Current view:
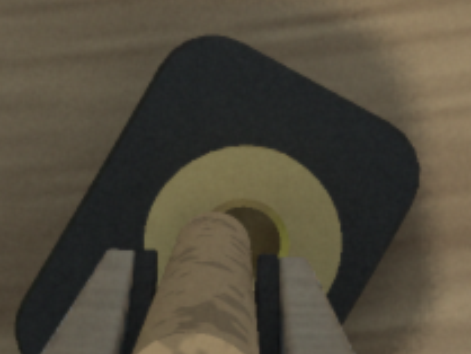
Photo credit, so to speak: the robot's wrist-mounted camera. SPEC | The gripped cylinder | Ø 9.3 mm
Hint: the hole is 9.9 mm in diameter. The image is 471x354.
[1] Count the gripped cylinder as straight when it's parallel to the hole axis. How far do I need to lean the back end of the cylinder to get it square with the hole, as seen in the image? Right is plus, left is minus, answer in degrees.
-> -2°
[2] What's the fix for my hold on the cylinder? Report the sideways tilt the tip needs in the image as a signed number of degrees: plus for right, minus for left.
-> 2°
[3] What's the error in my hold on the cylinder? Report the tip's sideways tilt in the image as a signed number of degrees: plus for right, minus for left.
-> -2°
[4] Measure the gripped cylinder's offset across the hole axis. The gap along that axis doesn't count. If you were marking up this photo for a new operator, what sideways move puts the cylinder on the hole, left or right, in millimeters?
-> Right, 3.6 mm
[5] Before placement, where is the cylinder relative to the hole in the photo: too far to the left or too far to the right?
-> It's too far to the left.
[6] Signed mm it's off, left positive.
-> 3.6 mm
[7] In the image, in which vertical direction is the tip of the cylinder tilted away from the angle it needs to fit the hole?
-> Up
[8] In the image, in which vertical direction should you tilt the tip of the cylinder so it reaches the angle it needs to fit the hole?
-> Down
